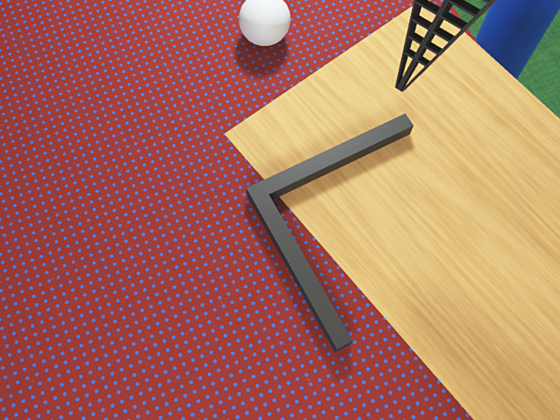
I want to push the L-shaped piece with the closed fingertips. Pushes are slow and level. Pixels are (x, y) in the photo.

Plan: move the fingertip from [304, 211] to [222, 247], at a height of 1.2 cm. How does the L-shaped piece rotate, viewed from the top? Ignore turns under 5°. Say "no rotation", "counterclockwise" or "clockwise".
no rotation
